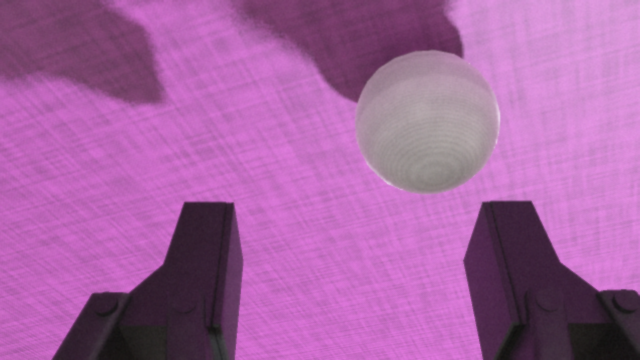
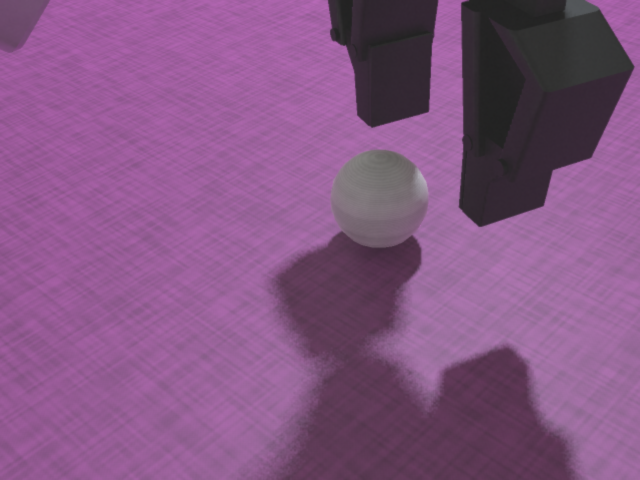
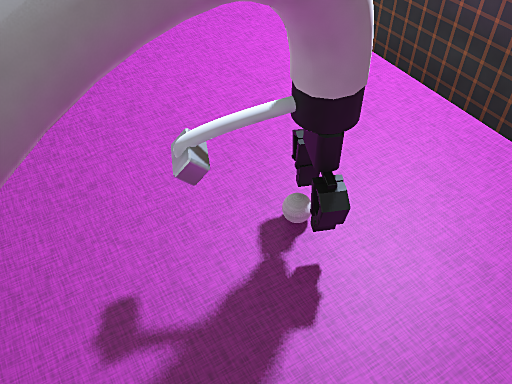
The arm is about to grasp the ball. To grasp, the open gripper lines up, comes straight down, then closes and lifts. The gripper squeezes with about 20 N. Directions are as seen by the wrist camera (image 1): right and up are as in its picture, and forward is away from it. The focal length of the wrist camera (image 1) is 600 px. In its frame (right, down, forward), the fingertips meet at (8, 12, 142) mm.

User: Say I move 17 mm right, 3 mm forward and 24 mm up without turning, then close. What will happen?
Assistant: It's held firmly, and lifts cleanly.

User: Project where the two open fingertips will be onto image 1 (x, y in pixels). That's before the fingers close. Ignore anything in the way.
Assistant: (310, 131) and (538, 131)

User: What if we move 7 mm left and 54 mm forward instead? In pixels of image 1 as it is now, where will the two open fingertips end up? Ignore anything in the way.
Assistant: (240, 219) and (408, 219)

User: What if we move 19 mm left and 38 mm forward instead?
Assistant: (193, 221) and (377, 221)

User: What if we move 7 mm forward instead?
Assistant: (243, 230) and (464, 229)

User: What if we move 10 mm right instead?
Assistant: (280, 232) and (512, 232)

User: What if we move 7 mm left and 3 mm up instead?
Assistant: (209, 221) and (442, 220)

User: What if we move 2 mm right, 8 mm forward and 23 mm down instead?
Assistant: (250, 321) and (469, 319)
